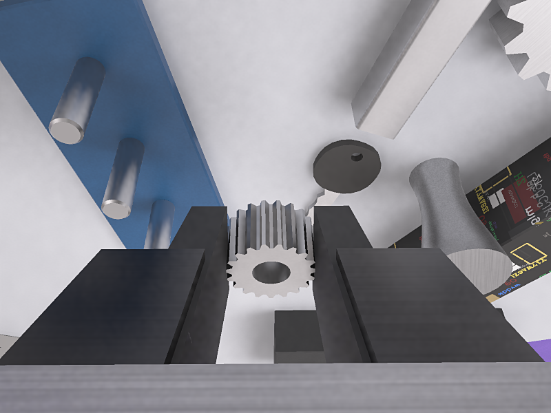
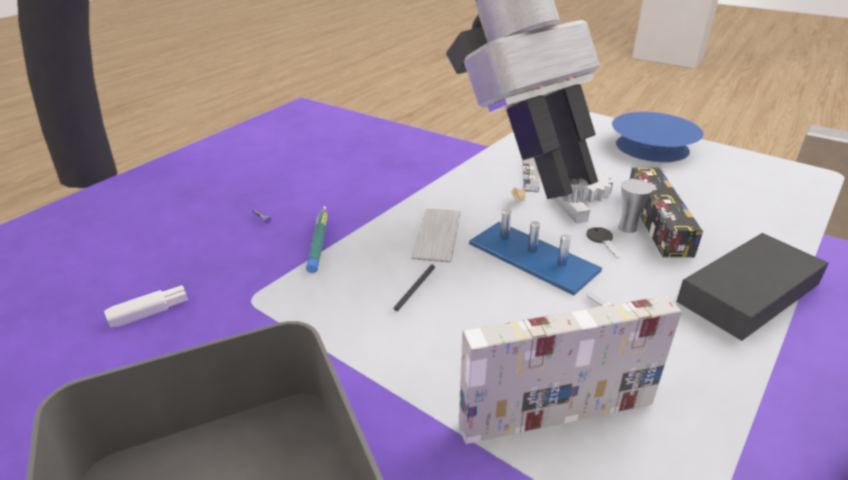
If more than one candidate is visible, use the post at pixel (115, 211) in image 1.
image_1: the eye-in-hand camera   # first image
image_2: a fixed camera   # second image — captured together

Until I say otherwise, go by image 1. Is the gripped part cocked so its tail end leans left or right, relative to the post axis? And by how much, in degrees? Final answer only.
Right, 0.1°

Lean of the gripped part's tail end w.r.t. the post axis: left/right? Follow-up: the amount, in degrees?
Right, 0.1°

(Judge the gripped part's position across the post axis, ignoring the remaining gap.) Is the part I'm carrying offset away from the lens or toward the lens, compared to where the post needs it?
It's offset toward the lens.

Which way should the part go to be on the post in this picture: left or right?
left

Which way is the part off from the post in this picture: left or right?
right
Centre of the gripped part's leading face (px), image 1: x=270, y=229
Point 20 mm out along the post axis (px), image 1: x=100, y=268
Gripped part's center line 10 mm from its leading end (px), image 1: x=271, y=258
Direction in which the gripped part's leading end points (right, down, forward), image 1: [-0.02, -0.73, 0.68]
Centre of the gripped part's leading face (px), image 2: x=571, y=196
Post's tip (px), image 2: x=535, y=222
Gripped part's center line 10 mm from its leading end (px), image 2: x=573, y=186
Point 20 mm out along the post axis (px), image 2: x=537, y=201
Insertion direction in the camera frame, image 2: [0.00, 0.83, 0.56]
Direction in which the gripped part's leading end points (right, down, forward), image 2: [0.01, 0.84, 0.55]
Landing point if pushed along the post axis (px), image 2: x=570, y=206
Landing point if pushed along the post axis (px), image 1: x=270, y=204
